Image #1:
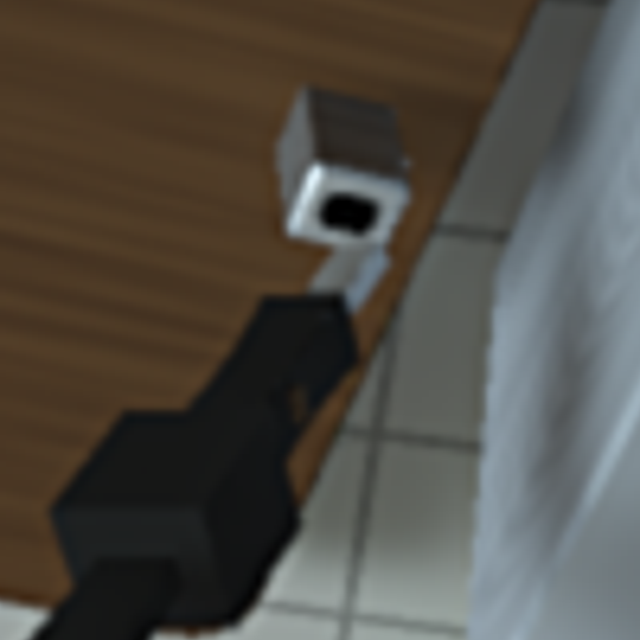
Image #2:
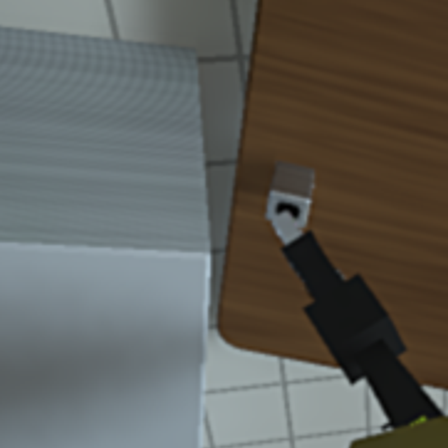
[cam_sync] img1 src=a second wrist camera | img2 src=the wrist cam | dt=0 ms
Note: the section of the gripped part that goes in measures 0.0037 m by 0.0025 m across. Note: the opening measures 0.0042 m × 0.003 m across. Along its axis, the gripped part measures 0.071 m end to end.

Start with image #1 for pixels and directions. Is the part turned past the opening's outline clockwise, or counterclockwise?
counterclockwise
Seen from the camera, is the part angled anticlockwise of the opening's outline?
Yes
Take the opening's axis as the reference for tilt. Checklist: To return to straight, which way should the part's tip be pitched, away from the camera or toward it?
The tip should be pitched 9° toward the camera.
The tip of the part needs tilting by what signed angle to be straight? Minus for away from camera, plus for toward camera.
+9°
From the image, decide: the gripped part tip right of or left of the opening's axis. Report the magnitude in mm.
0.4 mm right
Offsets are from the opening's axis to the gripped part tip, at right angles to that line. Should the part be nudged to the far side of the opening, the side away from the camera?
No
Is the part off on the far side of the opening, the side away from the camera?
Yes
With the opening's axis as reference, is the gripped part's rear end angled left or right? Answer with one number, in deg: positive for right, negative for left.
-25
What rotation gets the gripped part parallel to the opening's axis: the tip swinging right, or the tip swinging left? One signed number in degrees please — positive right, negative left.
-25
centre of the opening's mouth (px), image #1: (349, 213)
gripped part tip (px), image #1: (362, 256)
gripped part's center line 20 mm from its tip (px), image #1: (256, 407)
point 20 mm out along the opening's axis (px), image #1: (378, 385)
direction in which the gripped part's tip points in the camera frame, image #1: [0.44, -0.64, 0.62]
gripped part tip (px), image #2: (281, 219)
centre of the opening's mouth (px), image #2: (287, 210)
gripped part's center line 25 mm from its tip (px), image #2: (335, 300)
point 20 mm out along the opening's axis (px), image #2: (275, 276)
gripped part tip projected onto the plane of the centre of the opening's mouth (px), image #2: (283, 206)
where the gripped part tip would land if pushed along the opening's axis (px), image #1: (356, 223)
